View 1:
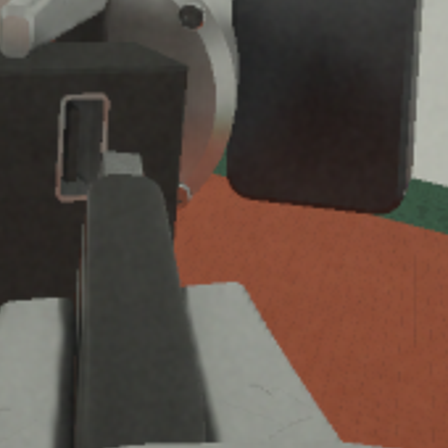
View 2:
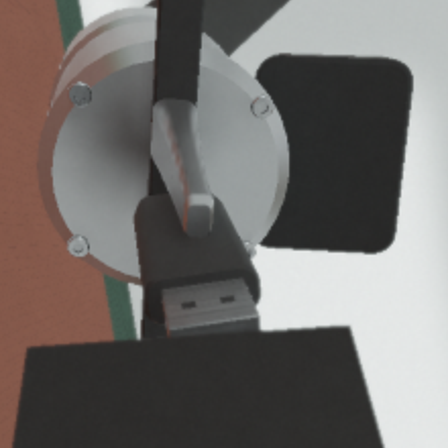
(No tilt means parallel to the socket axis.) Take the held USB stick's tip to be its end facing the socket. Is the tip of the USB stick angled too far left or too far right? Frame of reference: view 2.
Too far right
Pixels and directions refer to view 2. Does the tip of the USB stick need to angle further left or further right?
Further left
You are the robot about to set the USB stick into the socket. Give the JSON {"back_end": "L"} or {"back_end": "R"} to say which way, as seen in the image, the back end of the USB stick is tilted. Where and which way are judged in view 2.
{"back_end": "L"}
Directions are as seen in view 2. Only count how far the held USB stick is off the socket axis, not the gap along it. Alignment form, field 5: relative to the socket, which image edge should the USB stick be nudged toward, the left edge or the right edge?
Right edge
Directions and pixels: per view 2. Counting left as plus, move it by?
-3.0 mm
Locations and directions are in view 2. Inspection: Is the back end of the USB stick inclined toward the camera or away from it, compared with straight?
The back end is inclined 20° away from the camera.
